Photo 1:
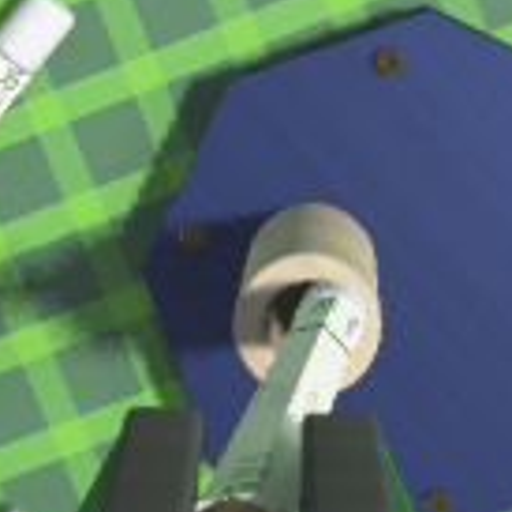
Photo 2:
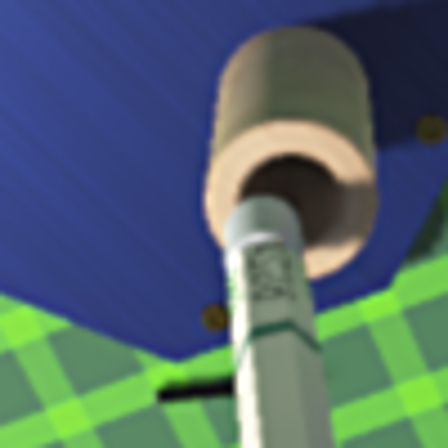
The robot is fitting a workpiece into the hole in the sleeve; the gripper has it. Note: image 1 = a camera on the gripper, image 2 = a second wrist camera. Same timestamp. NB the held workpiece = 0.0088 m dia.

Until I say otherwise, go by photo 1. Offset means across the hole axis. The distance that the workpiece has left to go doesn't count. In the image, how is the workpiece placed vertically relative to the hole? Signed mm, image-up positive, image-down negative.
+2.5 mm
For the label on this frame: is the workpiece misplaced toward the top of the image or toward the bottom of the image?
Top
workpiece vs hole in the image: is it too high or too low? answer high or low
high
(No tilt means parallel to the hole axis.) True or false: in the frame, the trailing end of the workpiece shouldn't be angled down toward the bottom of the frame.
False
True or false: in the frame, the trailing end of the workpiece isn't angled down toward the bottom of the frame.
True
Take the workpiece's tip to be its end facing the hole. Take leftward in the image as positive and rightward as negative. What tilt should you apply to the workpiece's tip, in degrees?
4°
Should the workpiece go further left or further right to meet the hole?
left
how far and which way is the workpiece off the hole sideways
3.6 mm right
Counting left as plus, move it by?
3.6 mm
